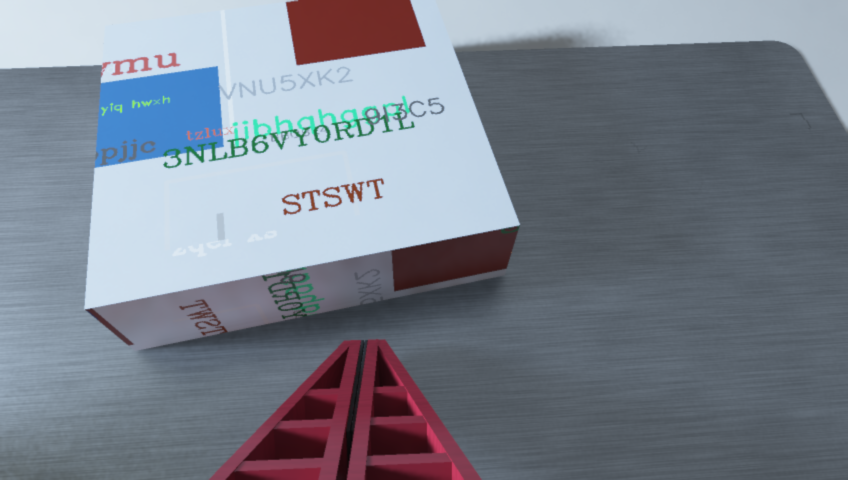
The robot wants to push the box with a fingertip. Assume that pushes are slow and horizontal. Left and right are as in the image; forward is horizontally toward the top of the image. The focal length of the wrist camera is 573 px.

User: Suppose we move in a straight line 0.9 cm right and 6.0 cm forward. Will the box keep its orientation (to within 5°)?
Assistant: No.
